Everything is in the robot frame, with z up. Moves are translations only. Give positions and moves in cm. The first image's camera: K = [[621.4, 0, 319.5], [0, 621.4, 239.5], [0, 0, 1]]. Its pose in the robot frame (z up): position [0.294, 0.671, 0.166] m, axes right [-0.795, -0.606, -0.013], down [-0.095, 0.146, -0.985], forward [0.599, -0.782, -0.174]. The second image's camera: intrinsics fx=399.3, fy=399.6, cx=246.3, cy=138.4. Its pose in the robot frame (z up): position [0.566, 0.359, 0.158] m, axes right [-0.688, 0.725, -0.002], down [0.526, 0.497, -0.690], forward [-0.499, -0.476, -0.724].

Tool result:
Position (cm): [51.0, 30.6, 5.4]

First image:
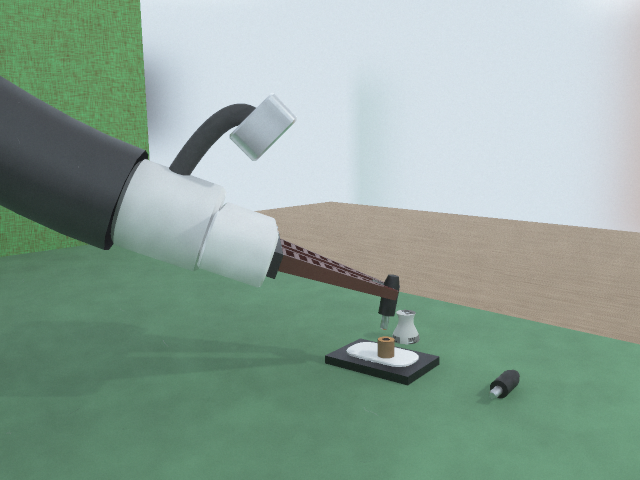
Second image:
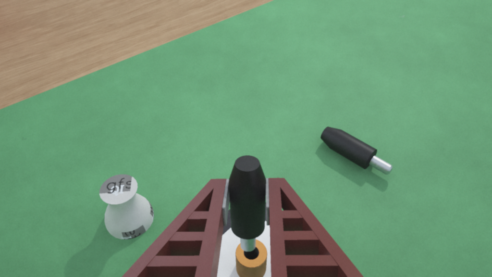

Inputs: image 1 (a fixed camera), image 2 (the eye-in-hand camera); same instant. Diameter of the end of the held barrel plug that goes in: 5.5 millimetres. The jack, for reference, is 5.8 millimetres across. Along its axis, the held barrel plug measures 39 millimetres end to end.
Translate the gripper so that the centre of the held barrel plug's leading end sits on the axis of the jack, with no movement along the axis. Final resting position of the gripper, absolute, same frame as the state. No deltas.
[50.8, 30.6, 5.4]
